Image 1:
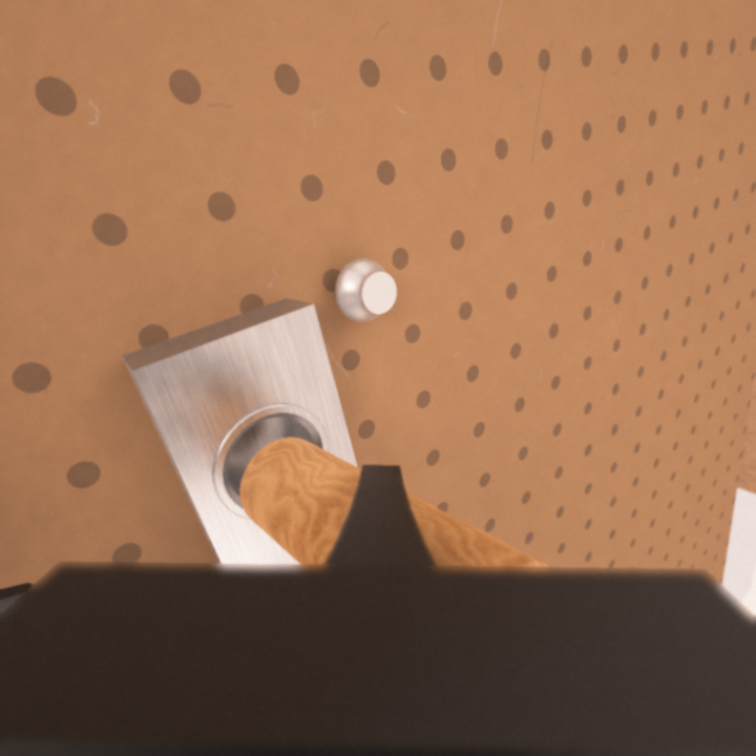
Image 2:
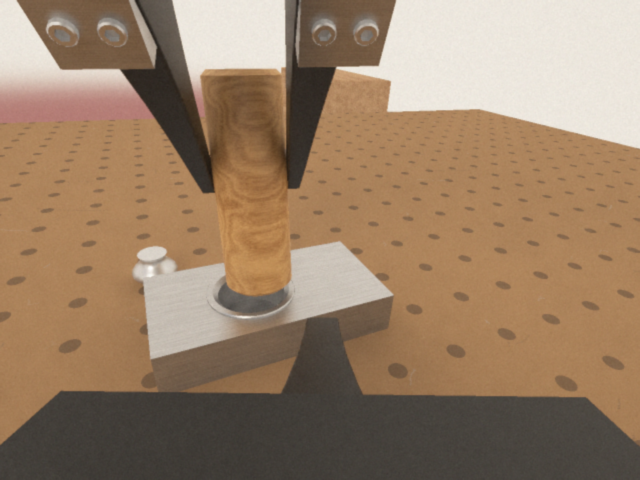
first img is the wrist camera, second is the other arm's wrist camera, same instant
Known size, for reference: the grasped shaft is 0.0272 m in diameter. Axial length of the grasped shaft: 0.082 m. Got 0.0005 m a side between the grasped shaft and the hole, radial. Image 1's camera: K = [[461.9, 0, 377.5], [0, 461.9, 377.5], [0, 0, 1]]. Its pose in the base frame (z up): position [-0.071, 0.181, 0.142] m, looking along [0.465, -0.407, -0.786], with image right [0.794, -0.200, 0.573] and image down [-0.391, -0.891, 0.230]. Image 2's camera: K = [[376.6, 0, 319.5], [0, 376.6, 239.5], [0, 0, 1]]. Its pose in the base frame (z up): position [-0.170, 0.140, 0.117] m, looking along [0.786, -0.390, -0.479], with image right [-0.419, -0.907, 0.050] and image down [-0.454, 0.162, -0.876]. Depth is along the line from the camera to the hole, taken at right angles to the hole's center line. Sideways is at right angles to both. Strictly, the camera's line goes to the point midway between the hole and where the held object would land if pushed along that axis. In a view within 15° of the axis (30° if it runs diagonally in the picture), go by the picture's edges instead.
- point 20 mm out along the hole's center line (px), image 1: (306, 491)
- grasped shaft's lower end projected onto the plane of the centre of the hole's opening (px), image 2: (260, 288)
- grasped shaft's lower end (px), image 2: (259, 281)
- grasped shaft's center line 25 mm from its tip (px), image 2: (255, 226)

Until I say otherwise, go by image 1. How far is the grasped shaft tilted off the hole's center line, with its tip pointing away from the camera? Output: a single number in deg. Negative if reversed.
-1

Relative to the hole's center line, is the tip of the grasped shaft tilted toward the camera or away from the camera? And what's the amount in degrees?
toward, 1 degree

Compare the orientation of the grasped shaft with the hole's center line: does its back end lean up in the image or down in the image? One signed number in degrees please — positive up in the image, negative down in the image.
6

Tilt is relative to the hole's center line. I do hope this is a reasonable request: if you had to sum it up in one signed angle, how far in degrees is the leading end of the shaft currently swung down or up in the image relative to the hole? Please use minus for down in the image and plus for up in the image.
-6°
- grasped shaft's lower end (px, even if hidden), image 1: (280, 479)
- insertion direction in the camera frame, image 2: [-0.05, 0.88, 0.48]
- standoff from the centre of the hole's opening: 3.7 mm
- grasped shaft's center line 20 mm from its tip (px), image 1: (317, 505)

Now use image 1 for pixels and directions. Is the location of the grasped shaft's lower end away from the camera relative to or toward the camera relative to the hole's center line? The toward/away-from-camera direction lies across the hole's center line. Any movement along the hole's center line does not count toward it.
away
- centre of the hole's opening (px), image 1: (276, 463)
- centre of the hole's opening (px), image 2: (251, 288)
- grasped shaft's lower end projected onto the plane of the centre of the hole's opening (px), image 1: (275, 474)

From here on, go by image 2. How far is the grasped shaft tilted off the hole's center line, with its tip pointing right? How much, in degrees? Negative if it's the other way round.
3

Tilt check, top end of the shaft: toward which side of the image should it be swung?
Right

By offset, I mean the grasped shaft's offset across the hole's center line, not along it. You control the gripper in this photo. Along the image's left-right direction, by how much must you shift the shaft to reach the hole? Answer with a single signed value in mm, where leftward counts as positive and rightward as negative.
+3.7 mm

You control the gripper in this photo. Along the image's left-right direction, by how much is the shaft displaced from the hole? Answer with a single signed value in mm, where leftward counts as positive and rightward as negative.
-3.7 mm
